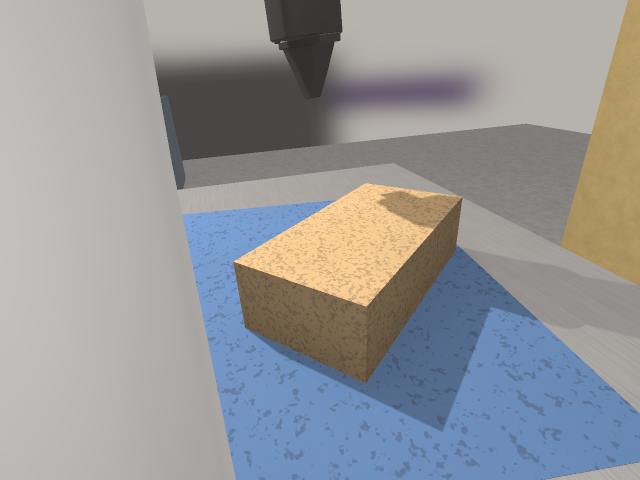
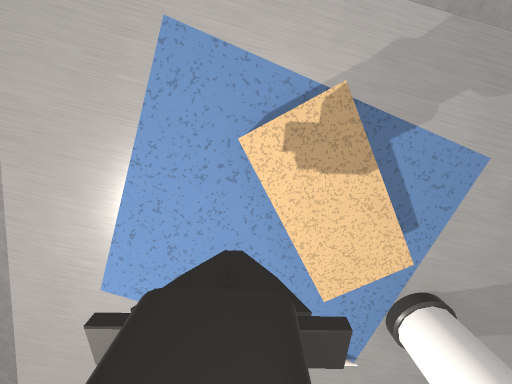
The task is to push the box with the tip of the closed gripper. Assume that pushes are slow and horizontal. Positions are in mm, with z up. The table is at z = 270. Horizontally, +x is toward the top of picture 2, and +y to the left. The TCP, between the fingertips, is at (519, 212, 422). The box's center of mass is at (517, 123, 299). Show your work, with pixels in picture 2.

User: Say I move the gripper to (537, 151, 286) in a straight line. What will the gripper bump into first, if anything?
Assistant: Path of the gripper's tip: (233, 258) to (297, 178)
Height above the table: 152 mm to 16 mm
After 104 mm, a finger hits the box at (286, 197).
Answer: The box
